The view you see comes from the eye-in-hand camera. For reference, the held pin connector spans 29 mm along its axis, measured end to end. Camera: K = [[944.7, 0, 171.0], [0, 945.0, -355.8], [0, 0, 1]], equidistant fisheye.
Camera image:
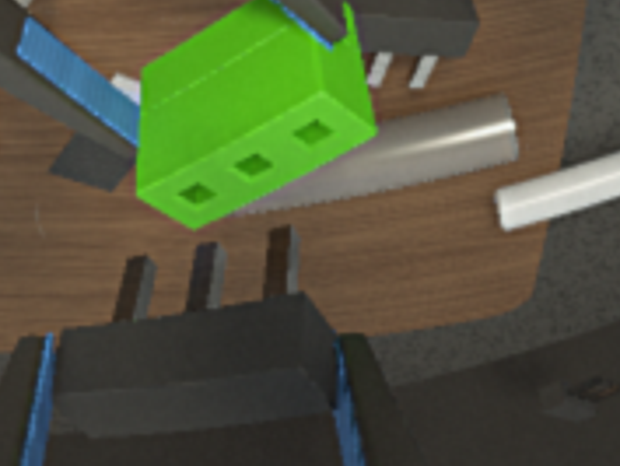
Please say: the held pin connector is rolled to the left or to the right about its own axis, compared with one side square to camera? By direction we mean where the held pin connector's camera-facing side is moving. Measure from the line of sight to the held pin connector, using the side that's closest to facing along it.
left
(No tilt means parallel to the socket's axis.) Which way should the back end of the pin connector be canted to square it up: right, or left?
It should be canted right.
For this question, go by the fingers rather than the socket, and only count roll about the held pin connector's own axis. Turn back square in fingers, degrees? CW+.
+26°
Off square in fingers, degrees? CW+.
-26°
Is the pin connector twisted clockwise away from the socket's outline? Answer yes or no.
Yes
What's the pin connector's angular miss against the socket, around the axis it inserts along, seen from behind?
15 degrees clockwise
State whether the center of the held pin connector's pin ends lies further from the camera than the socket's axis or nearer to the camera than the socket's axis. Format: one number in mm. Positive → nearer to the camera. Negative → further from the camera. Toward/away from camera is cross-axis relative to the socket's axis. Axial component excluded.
-2.4
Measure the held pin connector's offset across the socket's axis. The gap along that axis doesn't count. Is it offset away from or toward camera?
Away
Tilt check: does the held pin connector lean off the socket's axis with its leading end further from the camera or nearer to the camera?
further
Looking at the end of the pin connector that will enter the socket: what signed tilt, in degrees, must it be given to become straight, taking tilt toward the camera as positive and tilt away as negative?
6°
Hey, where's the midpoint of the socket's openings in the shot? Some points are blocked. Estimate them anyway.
(253, 168)
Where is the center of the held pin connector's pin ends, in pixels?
(211, 249)
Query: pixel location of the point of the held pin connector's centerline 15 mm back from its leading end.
(199, 326)
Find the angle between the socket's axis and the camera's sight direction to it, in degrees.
53°
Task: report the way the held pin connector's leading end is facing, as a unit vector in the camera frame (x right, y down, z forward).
[0.14, -0.26, 0.95]
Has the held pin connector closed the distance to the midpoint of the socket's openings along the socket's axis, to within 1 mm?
no
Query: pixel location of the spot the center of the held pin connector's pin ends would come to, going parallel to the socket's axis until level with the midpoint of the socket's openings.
(209, 179)
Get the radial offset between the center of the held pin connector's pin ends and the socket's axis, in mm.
7.5 mm
